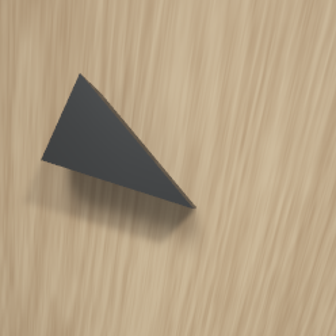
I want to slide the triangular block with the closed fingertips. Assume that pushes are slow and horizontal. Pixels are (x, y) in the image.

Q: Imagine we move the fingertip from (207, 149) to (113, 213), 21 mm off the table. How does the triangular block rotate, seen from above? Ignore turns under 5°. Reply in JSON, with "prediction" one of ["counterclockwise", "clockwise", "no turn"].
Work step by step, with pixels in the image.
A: In the image, it goes mostly left.
The center of mass is at (115, 154).
The push's line passes below the center of mass.
Pushing left, below the center of mass, turns it clockwise.
Answer: {"prediction": "clockwise"}
